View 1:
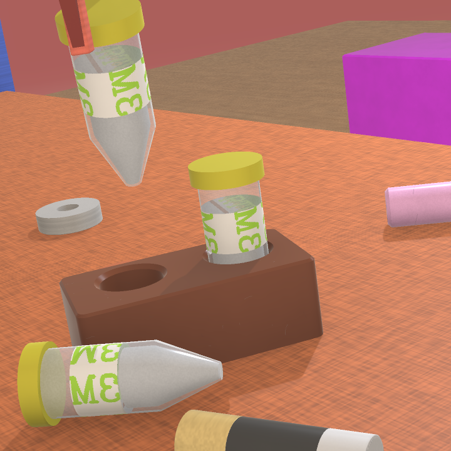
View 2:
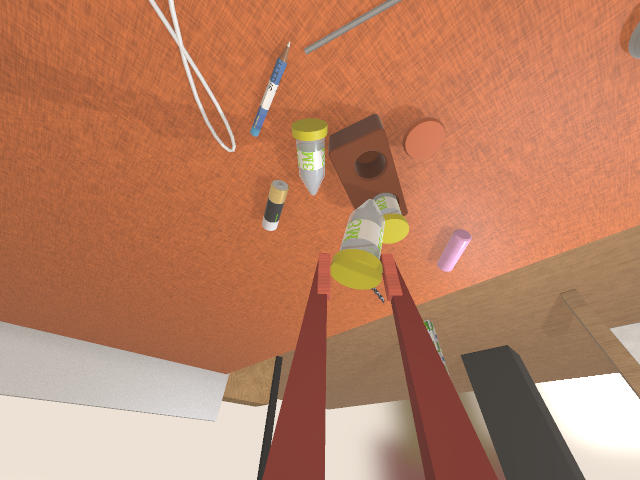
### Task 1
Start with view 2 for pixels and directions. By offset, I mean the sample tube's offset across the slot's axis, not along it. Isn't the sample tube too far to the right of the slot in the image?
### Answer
No

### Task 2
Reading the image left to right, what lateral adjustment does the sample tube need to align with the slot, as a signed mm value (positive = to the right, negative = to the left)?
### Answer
+6.1 mm

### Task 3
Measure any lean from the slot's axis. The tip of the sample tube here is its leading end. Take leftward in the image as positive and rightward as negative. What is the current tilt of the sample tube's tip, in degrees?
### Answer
-14.2°

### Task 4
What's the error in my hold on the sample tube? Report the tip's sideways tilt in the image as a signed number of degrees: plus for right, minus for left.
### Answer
14.2°

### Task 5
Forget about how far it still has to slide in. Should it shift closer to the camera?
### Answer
Yes

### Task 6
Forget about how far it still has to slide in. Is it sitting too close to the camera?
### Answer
No
